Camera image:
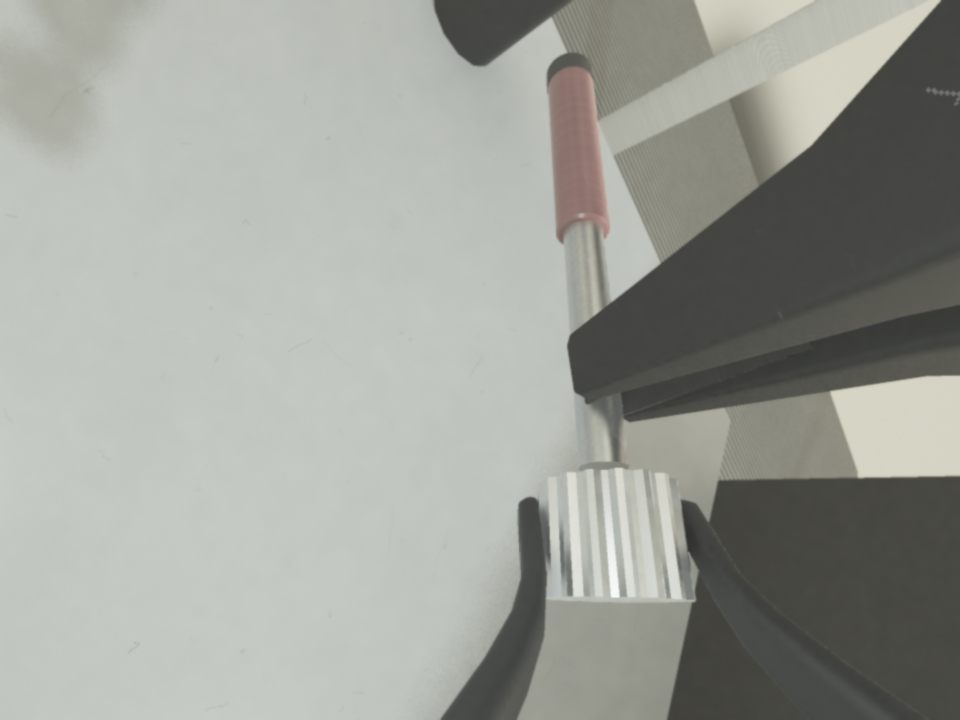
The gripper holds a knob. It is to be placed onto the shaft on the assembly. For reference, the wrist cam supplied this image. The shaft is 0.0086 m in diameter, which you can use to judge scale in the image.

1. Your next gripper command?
It's lined up and straight, so guide it straight on.
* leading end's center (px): (605,486)
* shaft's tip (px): (603,468)
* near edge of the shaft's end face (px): (602,461)
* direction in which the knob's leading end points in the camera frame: [0.02, -0.89, 0.45]
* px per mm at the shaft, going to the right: 5.9
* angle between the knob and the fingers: 44°
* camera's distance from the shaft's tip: 9.3 cm
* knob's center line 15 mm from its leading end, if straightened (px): (614,581)
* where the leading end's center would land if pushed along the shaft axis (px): (604,467)
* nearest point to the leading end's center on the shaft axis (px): (605,486)
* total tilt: 0°
